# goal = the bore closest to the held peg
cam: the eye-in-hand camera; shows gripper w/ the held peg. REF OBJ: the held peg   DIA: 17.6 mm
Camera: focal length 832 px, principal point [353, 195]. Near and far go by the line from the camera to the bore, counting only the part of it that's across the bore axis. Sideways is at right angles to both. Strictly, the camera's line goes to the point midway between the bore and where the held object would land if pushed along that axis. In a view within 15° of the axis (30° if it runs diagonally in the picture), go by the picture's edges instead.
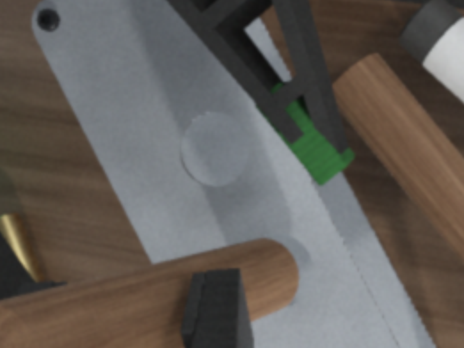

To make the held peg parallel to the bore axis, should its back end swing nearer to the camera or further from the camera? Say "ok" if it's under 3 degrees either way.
nearer
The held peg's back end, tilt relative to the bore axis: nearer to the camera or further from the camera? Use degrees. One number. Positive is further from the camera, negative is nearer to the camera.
9.9
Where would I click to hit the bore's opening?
[277, 270]
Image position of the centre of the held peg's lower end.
[265, 275]
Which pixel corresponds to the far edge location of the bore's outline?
[245, 285]
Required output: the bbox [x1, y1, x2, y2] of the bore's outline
[241, 233, 313, 307]
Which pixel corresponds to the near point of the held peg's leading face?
[295, 260]
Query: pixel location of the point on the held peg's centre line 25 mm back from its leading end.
[208, 294]
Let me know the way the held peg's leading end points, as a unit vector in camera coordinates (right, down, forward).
[0.38, -0.07, 0.92]
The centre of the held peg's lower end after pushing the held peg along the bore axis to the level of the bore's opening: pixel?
[272, 272]
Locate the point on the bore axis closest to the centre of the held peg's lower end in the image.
[270, 273]
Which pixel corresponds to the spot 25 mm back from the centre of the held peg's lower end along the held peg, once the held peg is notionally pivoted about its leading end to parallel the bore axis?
[228, 292]
